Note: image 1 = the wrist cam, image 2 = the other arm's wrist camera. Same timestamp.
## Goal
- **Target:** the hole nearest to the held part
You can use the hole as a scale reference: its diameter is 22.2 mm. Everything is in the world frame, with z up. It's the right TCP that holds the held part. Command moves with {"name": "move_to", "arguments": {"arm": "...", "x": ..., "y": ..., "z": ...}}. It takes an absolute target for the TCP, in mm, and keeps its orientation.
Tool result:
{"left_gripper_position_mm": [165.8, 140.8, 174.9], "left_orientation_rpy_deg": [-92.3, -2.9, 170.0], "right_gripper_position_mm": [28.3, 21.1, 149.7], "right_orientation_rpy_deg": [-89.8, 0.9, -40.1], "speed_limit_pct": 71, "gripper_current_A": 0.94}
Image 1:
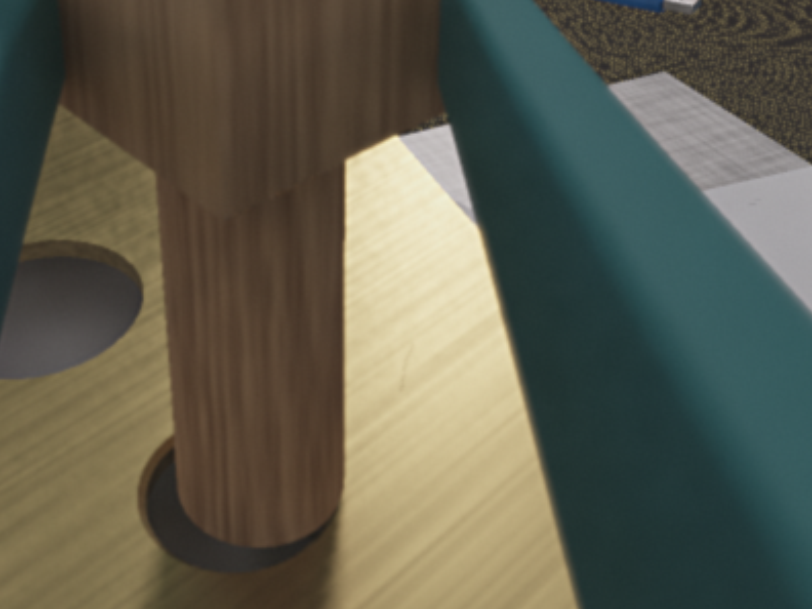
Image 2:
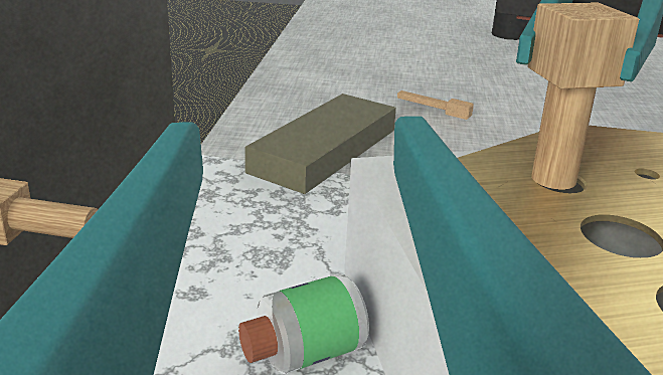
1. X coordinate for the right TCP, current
28.3 mm
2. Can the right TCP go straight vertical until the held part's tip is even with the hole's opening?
{"name": "move_to", "arguments": {"arm": "right", "x": 28.3, "y": 21.1, "z": 149.4}}
